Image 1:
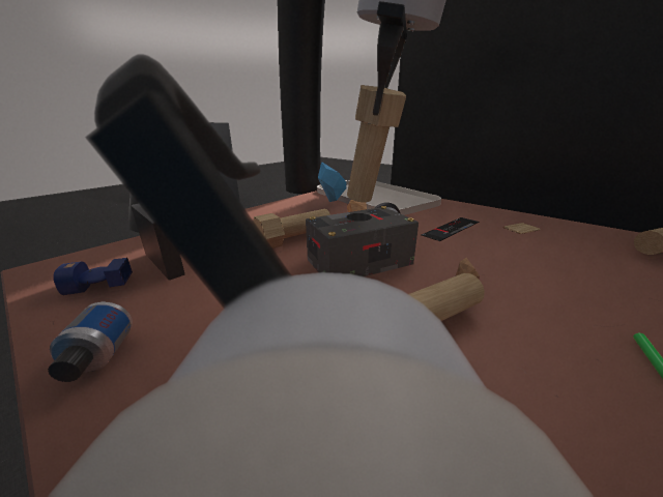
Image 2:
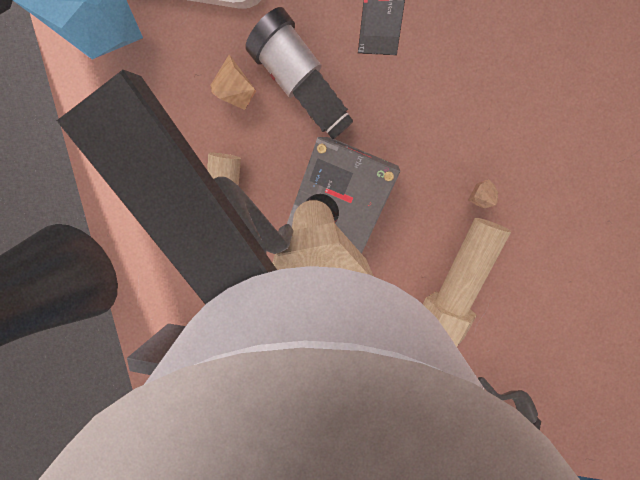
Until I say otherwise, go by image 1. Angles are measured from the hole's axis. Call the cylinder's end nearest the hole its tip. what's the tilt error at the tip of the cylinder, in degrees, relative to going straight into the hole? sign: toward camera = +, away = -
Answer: -10.2°
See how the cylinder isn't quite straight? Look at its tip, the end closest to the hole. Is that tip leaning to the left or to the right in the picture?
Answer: Left
